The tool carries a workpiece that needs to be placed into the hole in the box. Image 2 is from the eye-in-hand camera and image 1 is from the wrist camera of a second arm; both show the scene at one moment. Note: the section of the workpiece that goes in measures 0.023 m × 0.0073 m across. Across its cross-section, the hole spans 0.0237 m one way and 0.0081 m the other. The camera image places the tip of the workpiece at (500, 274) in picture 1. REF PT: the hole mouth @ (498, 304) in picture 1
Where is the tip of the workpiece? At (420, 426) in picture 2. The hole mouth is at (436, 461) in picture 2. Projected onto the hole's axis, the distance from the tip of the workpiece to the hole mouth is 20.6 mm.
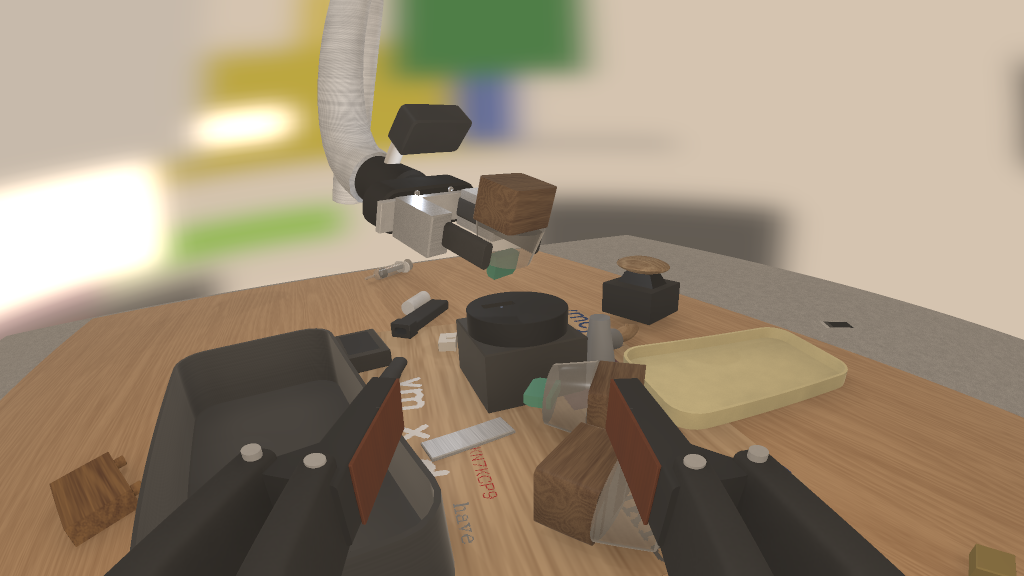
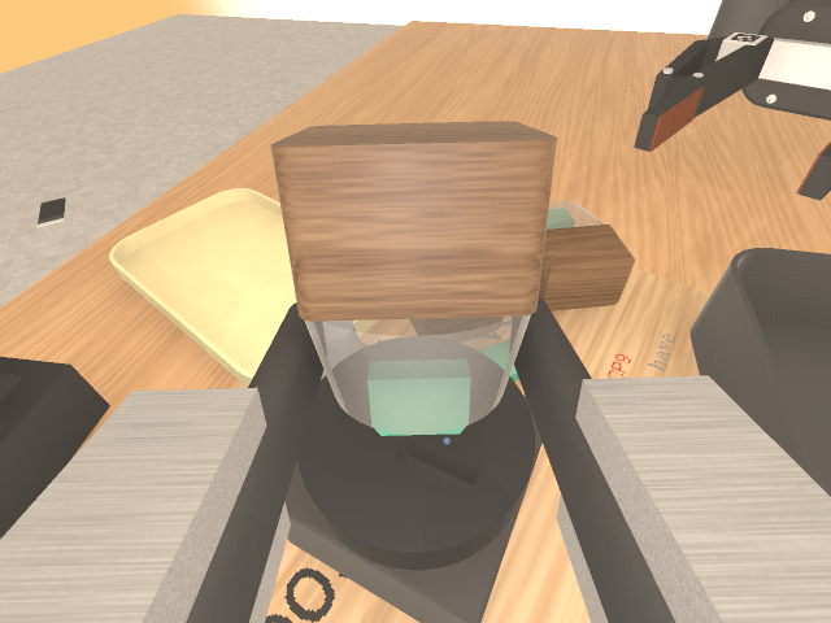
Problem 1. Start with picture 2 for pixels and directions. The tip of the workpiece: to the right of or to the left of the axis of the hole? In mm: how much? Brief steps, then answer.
Lower end at (420, 426), hole at (436, 461)
Gap along the axis ≈ 20.6 mm
Pushed straight in, it lands at (422, 464)
Its miss has a component of 14.6 px to the left
Scale that way ≈ 3.55 px/mm
Offset = 14.6 / 3.55 = 4.1 mm
Answer: left, 4.1 mm
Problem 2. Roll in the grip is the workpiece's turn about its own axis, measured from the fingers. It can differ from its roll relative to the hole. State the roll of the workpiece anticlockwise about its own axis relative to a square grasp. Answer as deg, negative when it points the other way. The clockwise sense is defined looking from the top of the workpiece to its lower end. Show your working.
Across its lower end, its midline runs from (381, 427) to (458, 425)
Square in the fingers, that would run from (381, 427) to (458, 425)
So it's rolled about 0°
Answer: 0
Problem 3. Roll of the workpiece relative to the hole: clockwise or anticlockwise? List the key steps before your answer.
Across its lower end, its midline runs from (381, 427) to (458, 425)
Matched to the hole, that would run from (387, 414) to (455, 438)
So it's rolled about 29° anticlockwise
Answer: anticlockwise
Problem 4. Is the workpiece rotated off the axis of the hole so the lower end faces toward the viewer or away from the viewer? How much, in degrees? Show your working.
If it were straight, the workpiece would be seen about 30° from end-on
It's seen about 47° from end-on
Its top leans 47 - 30 = 17° away from the viewer, so its lower end points toward the viewer
Answer: toward, 17°
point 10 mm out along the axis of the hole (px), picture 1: (497, 291)
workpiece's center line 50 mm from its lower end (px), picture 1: (514, 207)
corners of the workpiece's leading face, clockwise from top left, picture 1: (487, 276), (506, 270), (512, 273), (494, 279)
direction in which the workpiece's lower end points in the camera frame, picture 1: [-0.19, 0.87, 0.46]
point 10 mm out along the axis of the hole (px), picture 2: (436, 444)
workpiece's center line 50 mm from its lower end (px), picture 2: (415, 230)
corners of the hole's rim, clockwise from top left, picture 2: (406, 432), (481, 467), (470, 492), (393, 455)
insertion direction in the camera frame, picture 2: [0.03, 0.70, 0.71]
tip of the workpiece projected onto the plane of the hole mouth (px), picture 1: (501, 303)
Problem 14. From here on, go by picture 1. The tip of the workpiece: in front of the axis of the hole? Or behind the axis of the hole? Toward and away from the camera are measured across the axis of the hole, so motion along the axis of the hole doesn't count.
behind
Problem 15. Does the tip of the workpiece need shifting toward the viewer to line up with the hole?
yes
